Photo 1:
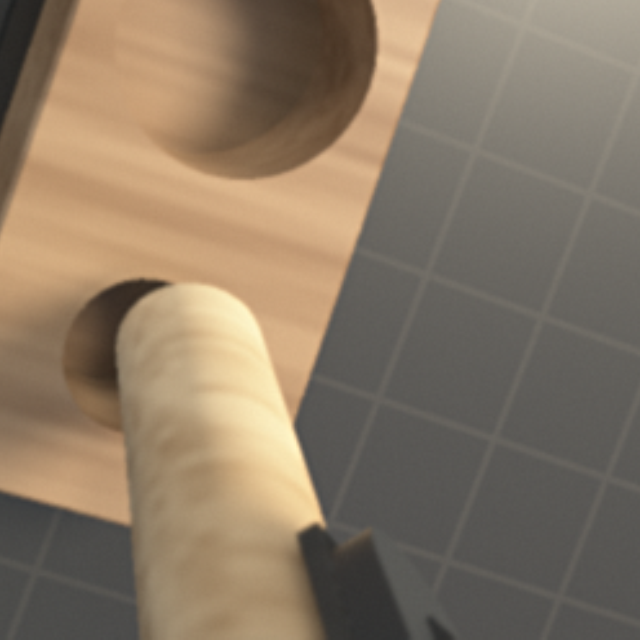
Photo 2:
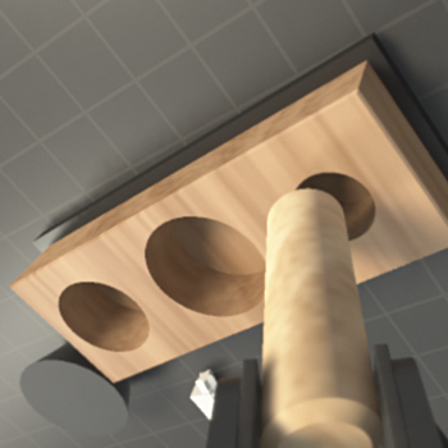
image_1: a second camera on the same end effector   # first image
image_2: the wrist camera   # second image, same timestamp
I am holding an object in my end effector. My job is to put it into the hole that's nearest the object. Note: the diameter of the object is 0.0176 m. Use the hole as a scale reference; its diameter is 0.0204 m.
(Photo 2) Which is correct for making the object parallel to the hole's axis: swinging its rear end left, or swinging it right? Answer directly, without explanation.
left
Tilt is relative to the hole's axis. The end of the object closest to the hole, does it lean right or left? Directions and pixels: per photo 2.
It leans left.
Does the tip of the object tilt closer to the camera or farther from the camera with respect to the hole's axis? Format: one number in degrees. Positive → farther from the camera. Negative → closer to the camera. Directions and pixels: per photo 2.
5
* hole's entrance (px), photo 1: (141, 356)
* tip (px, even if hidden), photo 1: (187, 340)
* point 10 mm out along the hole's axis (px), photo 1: (163, 389)
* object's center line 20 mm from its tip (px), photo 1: (208, 442)
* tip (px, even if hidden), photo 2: (305, 216)
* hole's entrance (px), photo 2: (333, 208)
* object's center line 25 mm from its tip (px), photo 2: (311, 292)
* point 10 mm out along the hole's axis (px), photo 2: (326, 234)
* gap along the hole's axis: 4.2 mm
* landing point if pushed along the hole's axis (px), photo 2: (309, 205)
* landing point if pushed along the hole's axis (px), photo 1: (177, 328)
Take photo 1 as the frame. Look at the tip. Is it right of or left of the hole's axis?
right
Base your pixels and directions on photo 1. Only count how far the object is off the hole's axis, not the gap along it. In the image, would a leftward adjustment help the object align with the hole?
Yes
